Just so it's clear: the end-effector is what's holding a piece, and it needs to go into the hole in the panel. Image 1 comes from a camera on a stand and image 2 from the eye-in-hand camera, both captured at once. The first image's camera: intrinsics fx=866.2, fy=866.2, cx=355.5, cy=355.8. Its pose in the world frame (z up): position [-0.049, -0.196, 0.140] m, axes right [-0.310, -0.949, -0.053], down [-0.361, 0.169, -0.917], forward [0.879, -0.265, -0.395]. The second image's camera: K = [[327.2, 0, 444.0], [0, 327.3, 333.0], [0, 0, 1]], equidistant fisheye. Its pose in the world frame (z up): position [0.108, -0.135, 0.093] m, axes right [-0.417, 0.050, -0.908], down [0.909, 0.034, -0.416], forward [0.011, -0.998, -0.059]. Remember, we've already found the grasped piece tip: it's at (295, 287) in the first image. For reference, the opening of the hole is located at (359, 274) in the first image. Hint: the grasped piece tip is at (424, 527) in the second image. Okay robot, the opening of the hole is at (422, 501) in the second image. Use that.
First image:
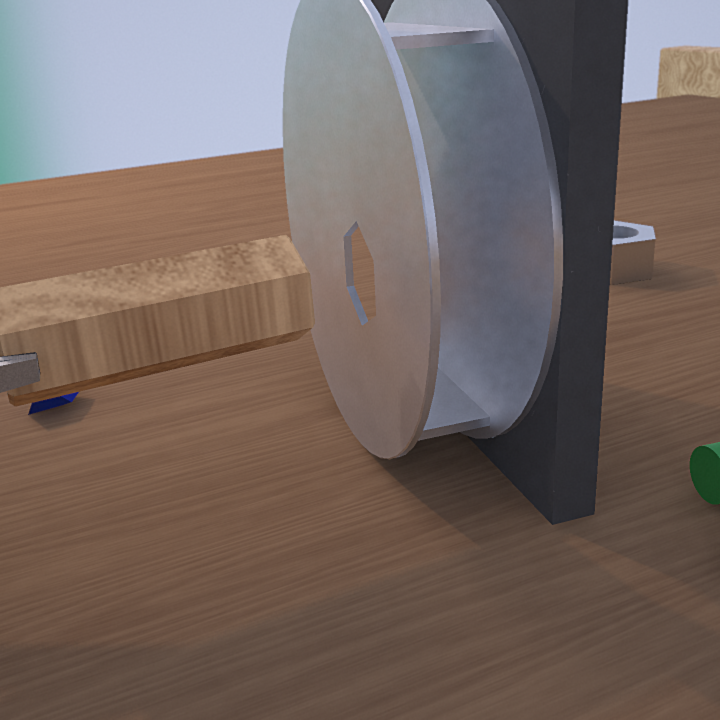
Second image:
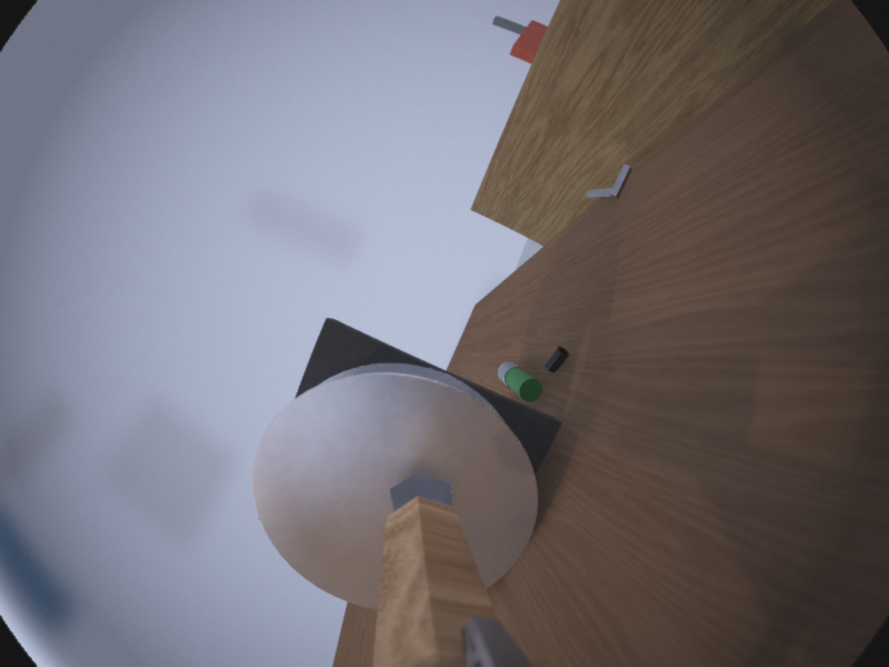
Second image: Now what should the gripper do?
Swing the piece's back end 3 degrees left and 7 degrees away from the camera, pivoting on its tip. Turn it 2 degrees clockwise, as seen from its back end. Shift the piece 0.9 mm left and 1.4 mm toward the camera. Then slide it straight in.
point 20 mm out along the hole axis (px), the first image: (293, 284)
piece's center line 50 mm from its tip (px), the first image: (122, 324)
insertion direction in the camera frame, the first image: [0.95, -0.17, 0.27]
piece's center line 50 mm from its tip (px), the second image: (435, 607)
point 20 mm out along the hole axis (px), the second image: (421, 526)
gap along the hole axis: 19.2 mm
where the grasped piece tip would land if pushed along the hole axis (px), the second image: (424, 504)
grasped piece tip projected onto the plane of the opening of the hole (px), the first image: (358, 278)
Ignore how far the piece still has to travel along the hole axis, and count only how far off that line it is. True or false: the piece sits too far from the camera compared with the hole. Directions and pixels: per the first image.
True
